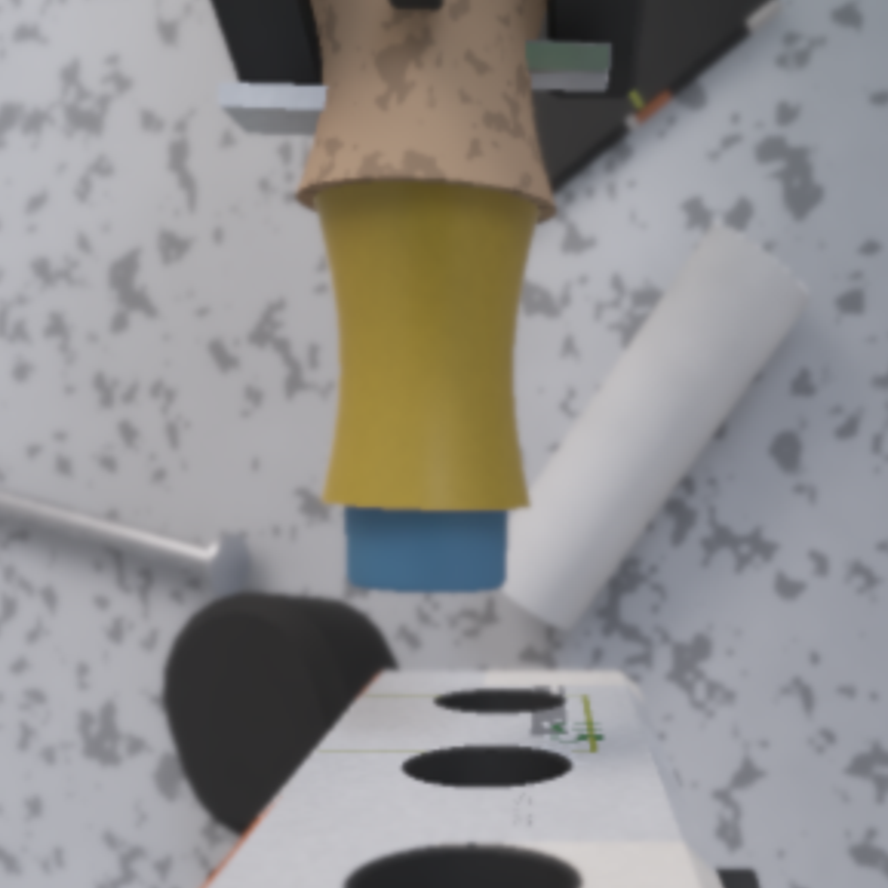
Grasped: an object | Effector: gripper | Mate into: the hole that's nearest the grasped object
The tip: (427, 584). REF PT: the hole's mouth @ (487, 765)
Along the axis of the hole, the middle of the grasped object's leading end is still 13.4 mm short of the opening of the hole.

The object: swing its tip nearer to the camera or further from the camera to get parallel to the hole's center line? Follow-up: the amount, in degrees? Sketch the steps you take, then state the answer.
If it were straight, the object would be seen about 85° from end-on
It's seen about 83° from end-on
Its rear end leans 85 - 83 = 2° nearer to the camera, so its tip points further from the camera
=> 2 degrees nearer
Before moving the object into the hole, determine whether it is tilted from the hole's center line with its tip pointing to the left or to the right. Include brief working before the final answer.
Tip at (427, 584)
30 mm back along its center line: (428, 101)
If it were straight, that would be at (414, 104)
The difference has a component of 14.3 px to the right
At about 16.02 px/mm, that's 14.3 / 16.02 = 0.9 mm
Its rear end leans asin(0.9 / 30) = 2° that way, so its tip points to the left
=> Left
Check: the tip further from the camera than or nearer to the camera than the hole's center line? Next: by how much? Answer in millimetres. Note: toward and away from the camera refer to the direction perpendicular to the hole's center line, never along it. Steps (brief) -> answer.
Tip at (427, 584), hole at (487, 765)
Gap along the axis ≈ 13.4 mm
Pushed straight in, it lands at (432, 769)
Its miss has a component of 3.2 px nearer to the camera
Scale that way ≈ 3.47 px/mm
Offset = 3.2 / 3.47 = 0.9 mm
=> 0.9 mm nearer
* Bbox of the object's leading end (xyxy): [350, 575, 502, 593]
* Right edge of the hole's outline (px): (567, 763)
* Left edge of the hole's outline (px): (405, 766)
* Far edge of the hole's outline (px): (485, 745)
